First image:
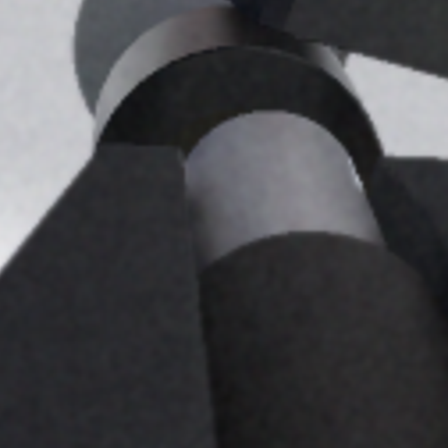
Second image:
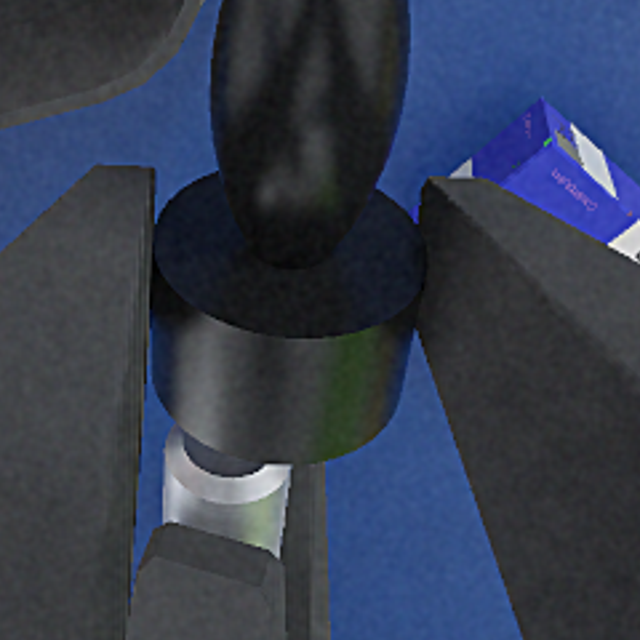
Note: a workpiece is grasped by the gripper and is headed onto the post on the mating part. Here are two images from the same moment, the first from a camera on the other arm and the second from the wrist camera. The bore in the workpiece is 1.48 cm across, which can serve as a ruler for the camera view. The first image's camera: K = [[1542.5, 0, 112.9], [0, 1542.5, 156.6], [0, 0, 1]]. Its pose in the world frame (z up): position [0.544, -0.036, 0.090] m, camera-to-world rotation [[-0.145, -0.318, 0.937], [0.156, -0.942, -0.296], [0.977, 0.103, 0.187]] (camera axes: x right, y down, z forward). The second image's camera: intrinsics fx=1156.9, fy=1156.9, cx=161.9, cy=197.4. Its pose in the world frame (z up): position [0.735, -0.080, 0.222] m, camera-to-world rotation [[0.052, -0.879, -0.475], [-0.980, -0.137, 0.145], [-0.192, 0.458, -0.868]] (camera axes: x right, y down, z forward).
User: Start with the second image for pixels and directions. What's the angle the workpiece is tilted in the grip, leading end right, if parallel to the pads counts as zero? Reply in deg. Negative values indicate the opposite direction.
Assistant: 0
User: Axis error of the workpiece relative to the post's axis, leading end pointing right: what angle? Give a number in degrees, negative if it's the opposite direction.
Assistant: 0
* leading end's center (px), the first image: (238, 192)
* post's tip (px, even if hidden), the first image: (265, 191)
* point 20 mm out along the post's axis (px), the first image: (250, 121)
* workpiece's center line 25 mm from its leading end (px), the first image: (222, 112)
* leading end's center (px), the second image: (275, 368)
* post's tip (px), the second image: (229, 439)
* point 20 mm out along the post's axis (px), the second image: (240, 305)
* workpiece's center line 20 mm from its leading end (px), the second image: (292, 215)
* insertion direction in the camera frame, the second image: [-0.02, 0.79, 0.62]
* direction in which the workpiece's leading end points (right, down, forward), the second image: [-0.02, 0.79, 0.61]
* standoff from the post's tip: 11.1 mm
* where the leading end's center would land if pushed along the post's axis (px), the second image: (267, 440)
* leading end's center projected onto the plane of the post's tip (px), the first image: (245, 237)
